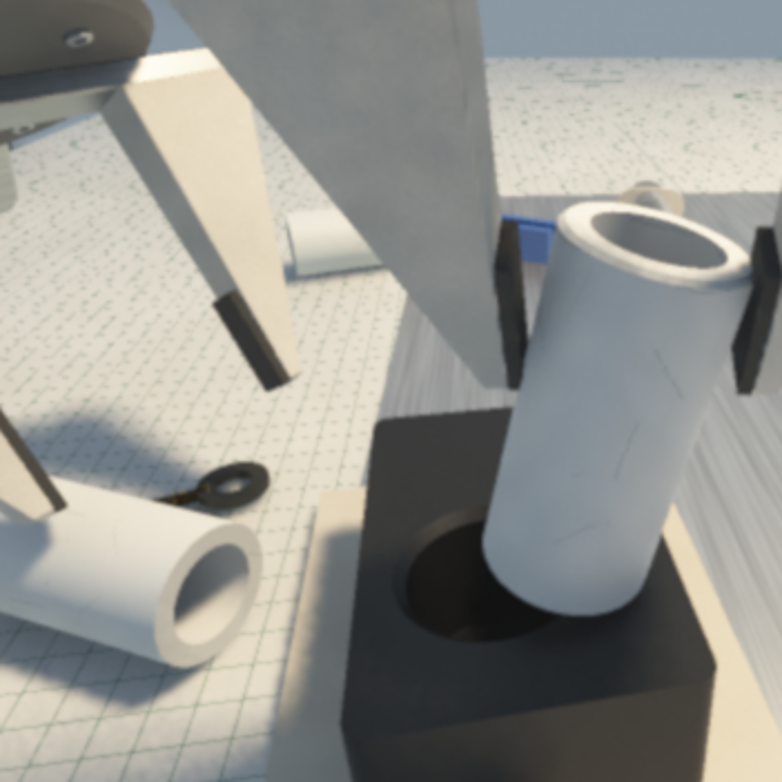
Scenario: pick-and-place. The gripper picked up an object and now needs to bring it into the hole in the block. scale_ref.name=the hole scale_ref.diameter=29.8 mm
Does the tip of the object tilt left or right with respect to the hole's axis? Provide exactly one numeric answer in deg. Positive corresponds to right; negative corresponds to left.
-13.0
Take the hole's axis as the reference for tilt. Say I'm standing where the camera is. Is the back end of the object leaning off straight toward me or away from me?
Toward
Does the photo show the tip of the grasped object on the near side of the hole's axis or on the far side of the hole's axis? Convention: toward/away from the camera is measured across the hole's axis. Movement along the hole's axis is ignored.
near side
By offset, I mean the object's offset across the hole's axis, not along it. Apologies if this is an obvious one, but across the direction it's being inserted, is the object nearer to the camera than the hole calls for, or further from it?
nearer
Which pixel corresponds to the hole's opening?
[492, 565]
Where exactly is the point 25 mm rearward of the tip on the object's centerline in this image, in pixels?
[601, 430]
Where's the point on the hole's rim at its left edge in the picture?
[404, 571]
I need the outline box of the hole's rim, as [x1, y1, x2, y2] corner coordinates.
[404, 510, 578, 632]
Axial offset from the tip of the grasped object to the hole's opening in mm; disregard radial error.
3.8 mm
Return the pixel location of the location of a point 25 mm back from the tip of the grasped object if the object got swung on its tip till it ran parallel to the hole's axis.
[565, 425]
